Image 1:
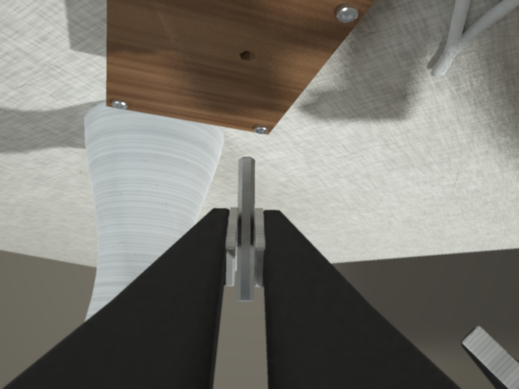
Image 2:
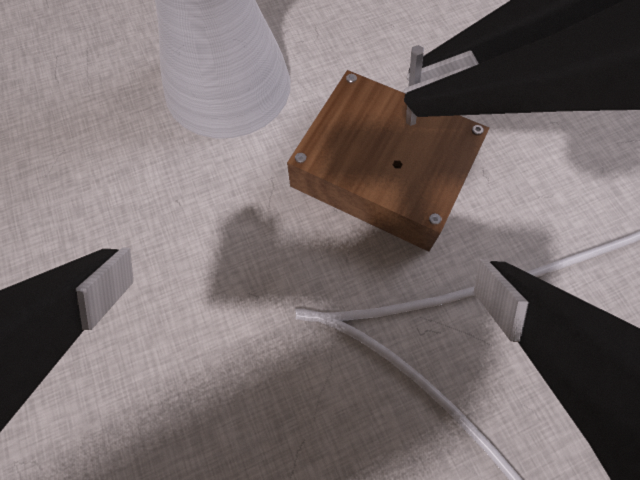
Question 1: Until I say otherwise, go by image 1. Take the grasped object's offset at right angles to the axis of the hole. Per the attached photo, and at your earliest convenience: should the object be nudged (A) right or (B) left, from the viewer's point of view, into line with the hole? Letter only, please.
B

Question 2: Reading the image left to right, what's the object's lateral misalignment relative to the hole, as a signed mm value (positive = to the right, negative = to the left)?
+0.9 mm

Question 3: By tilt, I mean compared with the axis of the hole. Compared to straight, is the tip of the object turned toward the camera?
Yes

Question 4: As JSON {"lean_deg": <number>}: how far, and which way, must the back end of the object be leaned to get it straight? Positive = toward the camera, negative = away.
{"lean_deg": 7}
